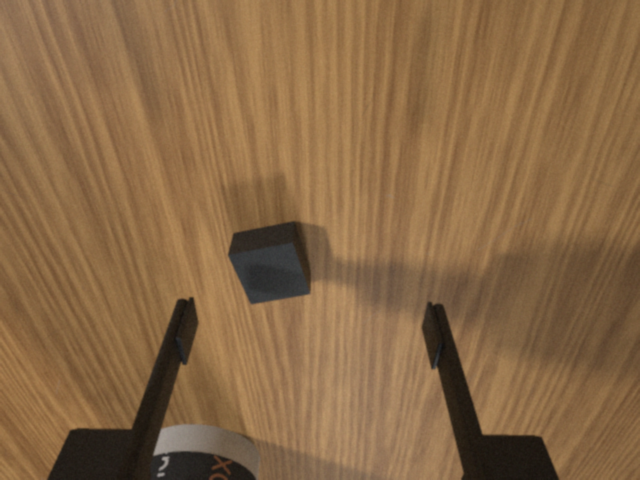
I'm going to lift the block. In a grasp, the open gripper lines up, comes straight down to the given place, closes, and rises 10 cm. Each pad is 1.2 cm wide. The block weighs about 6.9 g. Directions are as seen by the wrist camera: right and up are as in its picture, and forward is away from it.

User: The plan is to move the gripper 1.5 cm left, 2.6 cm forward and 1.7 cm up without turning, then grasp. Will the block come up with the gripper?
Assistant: Yes.
